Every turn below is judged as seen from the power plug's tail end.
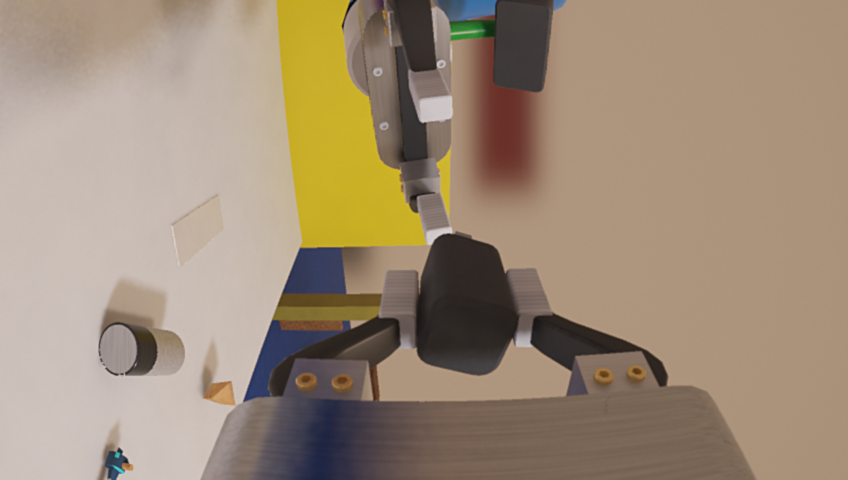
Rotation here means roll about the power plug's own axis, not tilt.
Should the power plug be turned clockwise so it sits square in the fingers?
No

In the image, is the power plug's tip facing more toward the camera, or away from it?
Away
